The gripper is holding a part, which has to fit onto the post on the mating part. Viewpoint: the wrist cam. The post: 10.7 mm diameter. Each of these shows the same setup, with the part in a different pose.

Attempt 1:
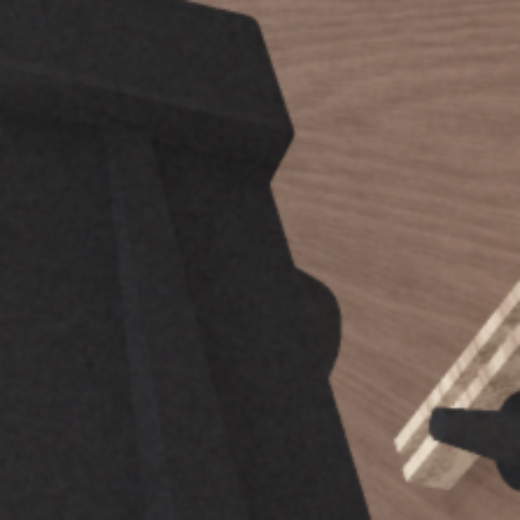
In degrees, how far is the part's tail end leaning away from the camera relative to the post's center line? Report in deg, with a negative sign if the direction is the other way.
-16

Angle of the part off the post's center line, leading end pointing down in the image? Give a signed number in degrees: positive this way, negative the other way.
+14

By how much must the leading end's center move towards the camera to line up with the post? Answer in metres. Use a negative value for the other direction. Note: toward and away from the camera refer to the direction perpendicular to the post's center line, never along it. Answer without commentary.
+0.0054

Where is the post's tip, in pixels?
[437, 424]

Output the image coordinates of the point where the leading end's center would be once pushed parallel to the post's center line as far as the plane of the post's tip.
[413, 376]

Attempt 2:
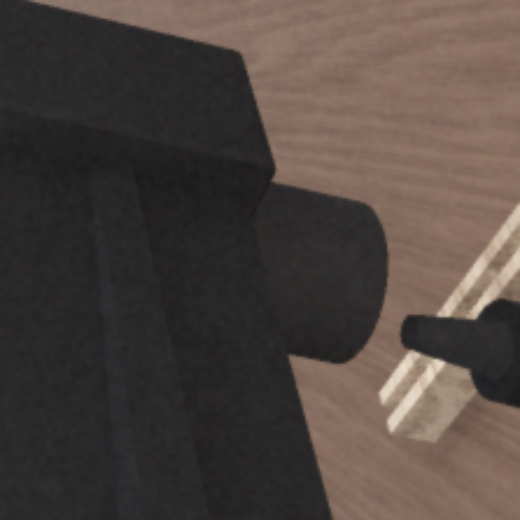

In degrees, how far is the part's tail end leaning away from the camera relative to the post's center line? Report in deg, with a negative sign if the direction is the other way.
0

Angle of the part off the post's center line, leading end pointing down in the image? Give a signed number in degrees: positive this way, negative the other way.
0

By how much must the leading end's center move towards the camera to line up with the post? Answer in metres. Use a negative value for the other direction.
+0.0034

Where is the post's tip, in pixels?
[409, 331]

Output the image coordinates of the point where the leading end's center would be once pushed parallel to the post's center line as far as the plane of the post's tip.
[396, 292]

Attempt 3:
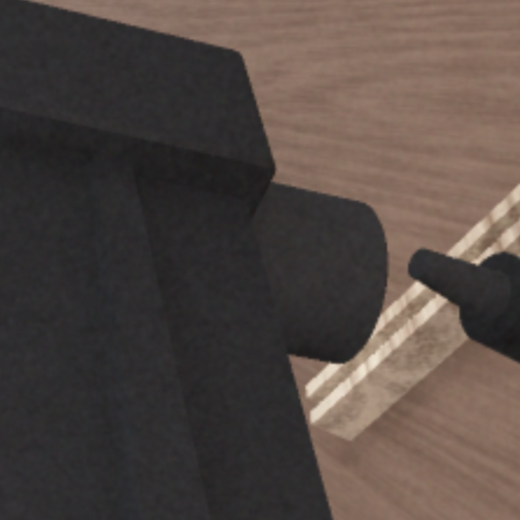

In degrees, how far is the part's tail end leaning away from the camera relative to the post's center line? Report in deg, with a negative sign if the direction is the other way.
+4

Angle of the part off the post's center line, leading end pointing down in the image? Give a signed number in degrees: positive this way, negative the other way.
-11

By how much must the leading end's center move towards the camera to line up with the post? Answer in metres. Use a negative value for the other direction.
-0.0027

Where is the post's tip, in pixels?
[418, 263]

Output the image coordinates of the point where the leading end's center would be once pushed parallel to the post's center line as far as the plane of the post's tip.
[415, 312]

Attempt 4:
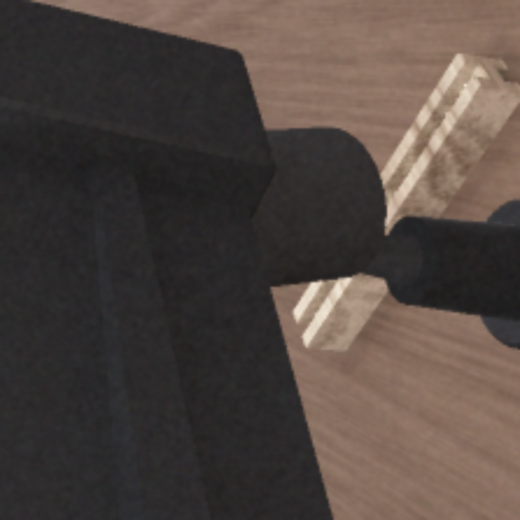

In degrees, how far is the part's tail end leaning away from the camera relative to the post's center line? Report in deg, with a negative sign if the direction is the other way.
-11

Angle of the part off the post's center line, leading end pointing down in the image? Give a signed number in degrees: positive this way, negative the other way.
-10

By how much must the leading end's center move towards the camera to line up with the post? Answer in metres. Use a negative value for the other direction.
-0.0039

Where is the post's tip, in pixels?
[333, 251]

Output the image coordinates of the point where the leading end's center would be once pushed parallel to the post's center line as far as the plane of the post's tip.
[357, 204]
